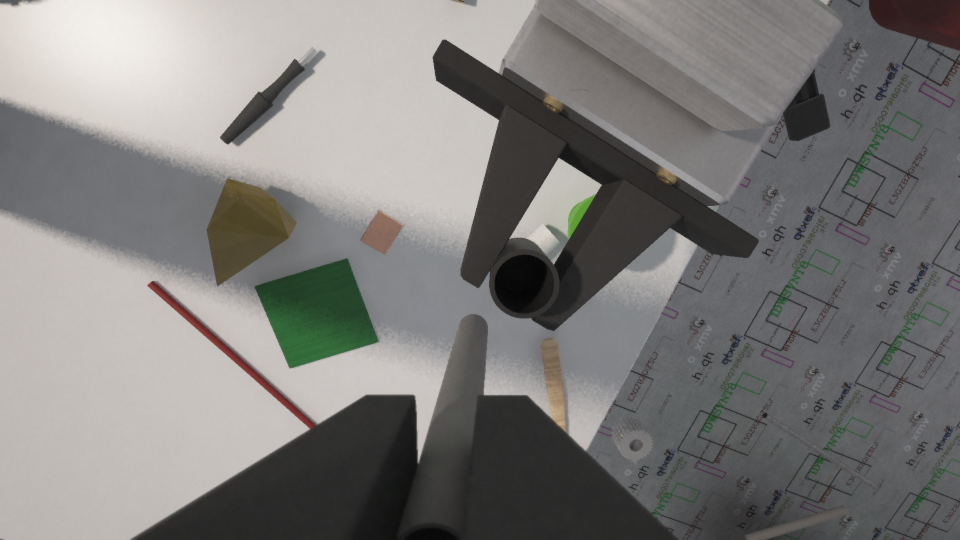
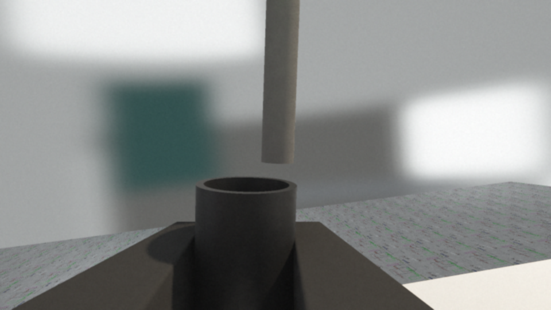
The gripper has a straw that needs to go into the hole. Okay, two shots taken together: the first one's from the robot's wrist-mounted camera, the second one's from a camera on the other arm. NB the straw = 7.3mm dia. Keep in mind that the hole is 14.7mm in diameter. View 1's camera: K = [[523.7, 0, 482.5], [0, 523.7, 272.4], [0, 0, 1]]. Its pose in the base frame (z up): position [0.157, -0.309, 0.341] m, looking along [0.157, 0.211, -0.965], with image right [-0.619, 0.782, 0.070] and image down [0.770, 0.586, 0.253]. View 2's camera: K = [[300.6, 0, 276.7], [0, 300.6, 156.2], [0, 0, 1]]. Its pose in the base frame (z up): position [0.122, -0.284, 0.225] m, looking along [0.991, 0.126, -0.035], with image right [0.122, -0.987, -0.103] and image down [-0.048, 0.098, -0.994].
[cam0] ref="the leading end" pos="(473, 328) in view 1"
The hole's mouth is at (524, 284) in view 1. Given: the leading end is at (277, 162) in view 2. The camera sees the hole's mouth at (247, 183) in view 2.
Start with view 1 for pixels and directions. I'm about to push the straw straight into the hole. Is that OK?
No. Move the straw 12.4 mm right and 10.6 mm toward the top of the picture. Then guide it straight in.

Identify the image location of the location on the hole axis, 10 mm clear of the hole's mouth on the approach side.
(526, 291)

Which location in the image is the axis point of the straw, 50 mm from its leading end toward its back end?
(458, 413)

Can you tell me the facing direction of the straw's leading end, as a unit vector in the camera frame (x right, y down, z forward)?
[0.03, -0.15, 0.99]

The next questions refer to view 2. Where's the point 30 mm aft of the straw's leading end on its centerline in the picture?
(282, 23)

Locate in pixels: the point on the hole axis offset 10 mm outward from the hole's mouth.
(248, 125)

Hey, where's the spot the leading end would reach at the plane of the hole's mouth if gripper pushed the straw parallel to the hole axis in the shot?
(276, 172)

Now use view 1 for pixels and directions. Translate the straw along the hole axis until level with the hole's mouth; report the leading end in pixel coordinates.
(473, 326)
